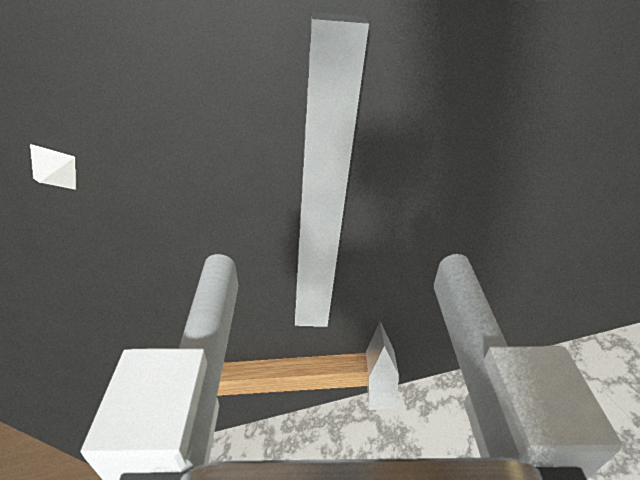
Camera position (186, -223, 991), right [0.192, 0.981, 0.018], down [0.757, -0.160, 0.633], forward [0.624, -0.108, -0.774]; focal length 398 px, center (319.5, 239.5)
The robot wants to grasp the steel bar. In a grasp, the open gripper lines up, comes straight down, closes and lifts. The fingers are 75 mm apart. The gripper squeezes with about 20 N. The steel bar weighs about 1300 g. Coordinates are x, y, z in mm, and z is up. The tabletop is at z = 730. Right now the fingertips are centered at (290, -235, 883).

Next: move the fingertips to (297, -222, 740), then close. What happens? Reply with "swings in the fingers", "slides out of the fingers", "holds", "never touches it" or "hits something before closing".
swings in the fingers

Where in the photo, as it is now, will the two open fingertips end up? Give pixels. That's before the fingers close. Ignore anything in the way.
(289, 125) and (402, 126)

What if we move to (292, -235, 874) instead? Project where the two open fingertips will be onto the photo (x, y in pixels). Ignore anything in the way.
(242, 260) and (430, 260)

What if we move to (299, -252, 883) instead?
(201, 295) and (390, 294)

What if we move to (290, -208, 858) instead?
(306, 221) and (485, 221)

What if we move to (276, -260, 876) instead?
(162, 243) and (362, 243)

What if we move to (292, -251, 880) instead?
(198, 278) and (390, 277)

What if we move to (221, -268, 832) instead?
(113, 61) and (312, 63)

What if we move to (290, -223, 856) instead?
(273, 224) and (448, 224)
